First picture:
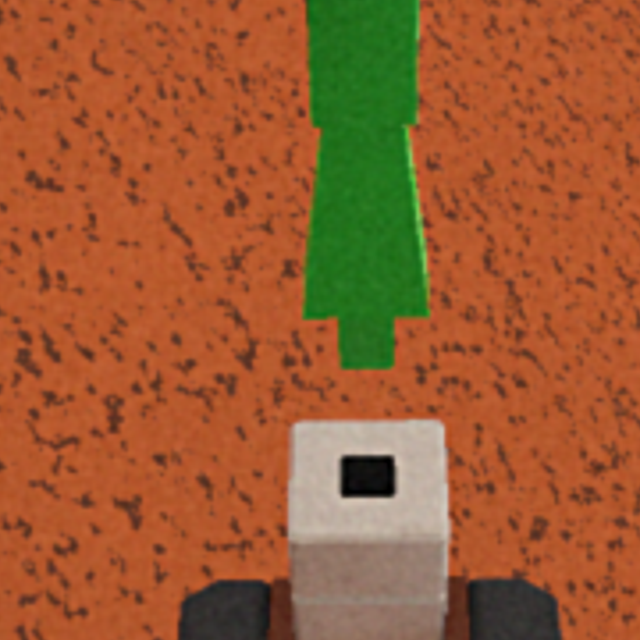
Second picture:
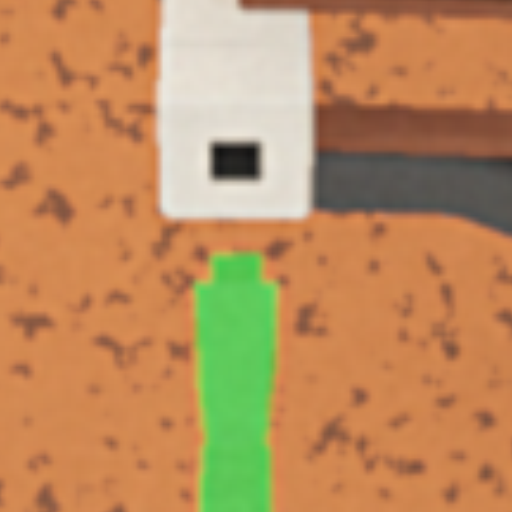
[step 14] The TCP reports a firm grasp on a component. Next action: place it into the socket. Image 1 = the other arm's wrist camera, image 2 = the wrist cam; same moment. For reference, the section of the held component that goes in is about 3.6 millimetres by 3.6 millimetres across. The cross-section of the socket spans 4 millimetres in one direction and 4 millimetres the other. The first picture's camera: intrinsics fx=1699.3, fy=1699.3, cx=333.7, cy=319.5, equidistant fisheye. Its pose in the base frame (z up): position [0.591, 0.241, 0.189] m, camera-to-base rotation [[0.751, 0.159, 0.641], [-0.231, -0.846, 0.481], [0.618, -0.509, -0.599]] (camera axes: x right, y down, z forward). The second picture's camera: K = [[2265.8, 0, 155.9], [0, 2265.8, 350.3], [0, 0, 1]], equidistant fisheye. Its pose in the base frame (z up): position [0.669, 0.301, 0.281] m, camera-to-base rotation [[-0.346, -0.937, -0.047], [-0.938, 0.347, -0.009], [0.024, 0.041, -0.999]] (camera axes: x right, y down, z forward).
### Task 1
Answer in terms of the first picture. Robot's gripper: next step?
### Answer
It's lined up and straight, so push it straight in.
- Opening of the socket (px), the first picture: (367, 476)
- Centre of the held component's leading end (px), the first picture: (366, 350)
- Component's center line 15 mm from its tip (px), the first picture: (364, 176)
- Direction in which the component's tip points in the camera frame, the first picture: [0.02, 0.71, 0.71]
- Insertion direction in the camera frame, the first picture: [0.02, 0.71, 0.71]
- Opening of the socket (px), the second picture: (236, 161)
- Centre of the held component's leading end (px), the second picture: (236, 272)
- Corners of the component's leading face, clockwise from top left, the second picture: (210, 252), (262, 252), (261, 292), (210, 292)
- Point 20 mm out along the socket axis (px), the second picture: (236, 339)
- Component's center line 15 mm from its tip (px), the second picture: (236, 420)
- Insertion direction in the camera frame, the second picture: [0.03, -0.67, 0.74]
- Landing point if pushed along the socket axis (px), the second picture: (236, 161)
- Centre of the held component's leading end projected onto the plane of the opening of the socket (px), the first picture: (367, 476)
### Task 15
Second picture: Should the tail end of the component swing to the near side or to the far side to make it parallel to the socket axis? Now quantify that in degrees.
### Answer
0°
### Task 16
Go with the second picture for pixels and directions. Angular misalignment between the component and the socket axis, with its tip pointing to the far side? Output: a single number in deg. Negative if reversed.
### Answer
0
